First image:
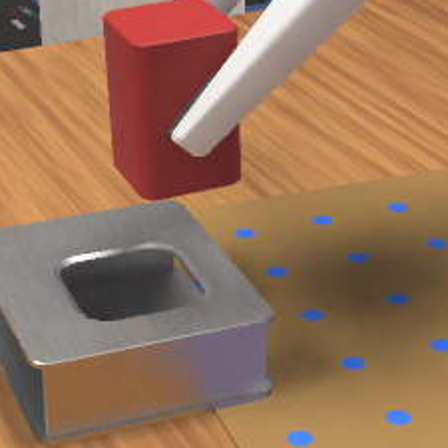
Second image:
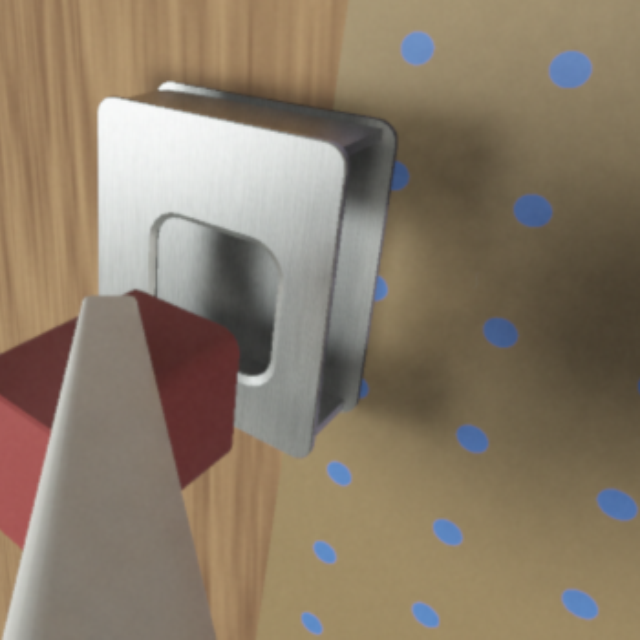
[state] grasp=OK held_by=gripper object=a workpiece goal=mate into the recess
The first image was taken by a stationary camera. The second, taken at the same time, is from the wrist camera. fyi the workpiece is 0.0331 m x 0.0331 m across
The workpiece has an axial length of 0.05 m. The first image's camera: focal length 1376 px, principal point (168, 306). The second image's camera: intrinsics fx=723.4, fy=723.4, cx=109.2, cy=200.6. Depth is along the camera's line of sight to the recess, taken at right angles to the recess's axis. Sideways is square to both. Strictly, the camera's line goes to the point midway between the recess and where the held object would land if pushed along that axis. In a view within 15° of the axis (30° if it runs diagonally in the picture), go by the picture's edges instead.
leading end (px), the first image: (176, 172)
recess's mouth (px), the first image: (131, 280)
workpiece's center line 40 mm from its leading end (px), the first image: (170, 50)
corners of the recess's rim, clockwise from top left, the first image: (53, 263), (169, 241), (214, 298), (89, 322)
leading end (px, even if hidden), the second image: (178, 368)
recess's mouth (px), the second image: (209, 297)
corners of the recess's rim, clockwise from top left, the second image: (154, 212), (279, 253), (266, 388), (151, 334)
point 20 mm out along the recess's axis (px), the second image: (164, 324)
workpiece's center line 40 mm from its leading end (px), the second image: (48, 451)
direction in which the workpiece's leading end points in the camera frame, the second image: [0.70, -0.25, 0.67]
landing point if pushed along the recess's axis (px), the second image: (259, 314)
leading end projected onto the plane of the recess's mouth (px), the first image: (177, 269)
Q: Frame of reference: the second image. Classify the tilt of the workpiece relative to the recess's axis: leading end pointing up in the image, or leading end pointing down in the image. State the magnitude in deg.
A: down, 1°
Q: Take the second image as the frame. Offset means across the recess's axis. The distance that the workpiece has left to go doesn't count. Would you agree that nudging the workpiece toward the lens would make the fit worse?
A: Yes
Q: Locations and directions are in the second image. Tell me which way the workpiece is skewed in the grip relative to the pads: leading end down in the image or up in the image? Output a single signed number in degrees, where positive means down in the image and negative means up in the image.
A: 0
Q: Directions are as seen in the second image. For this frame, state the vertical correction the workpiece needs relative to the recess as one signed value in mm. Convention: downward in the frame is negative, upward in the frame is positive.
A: +11 mm
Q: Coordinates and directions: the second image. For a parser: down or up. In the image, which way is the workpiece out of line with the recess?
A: down
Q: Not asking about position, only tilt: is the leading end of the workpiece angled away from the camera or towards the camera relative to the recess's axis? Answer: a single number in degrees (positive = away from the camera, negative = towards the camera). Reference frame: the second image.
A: -1
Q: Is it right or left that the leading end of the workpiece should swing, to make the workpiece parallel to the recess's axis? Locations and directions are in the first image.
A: left
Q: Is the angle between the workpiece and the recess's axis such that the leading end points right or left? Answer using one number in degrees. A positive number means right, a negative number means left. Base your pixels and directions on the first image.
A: 2
